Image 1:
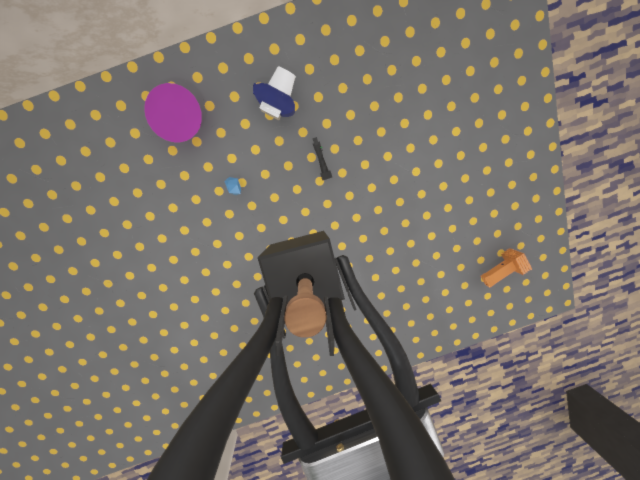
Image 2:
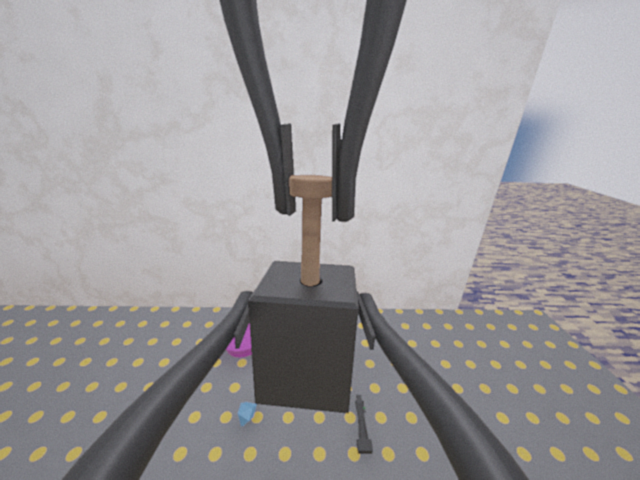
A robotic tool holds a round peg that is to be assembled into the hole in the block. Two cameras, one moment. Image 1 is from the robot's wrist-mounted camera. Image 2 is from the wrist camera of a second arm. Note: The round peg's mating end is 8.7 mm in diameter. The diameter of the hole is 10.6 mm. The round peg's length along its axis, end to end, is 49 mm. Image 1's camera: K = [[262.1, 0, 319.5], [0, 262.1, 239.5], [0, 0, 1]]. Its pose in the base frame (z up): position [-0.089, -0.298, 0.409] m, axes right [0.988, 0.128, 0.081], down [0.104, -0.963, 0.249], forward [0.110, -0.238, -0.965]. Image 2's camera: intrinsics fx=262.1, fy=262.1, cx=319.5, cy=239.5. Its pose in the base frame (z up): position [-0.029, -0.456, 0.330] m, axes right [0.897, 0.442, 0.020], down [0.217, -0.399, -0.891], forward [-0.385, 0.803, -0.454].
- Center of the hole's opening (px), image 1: (305,282)
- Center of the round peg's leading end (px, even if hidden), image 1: (305,284)
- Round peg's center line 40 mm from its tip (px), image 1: (305,310)
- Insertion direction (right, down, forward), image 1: [-0.05, -0.12, 0.99]
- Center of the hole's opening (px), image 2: (311,280)
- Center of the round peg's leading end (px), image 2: (310,281)
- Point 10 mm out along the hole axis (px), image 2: (311,261)
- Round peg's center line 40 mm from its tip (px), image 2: (312,198)
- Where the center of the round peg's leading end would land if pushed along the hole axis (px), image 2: (310,282)
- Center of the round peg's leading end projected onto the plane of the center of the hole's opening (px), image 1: (305,284)
